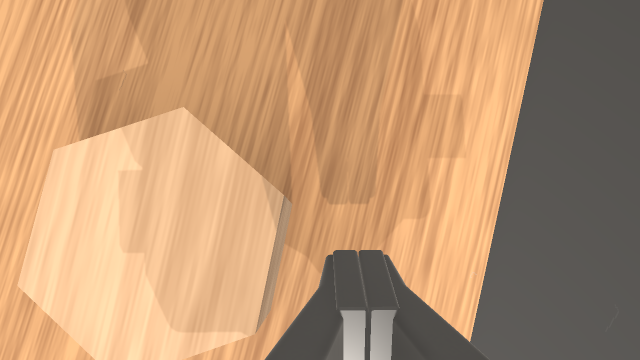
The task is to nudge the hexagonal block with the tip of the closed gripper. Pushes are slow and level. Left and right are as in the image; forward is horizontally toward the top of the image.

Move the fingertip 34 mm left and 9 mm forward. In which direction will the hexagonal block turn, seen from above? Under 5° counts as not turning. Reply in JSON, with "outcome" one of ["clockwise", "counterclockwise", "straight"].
{"outcome": "straight"}

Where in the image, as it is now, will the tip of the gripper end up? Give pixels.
(233, 258)

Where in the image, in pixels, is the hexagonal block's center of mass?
(174, 239)

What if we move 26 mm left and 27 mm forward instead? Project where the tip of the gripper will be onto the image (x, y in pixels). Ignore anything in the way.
(264, 194)

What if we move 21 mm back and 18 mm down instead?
(352, 356)

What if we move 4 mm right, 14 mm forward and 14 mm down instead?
(365, 241)
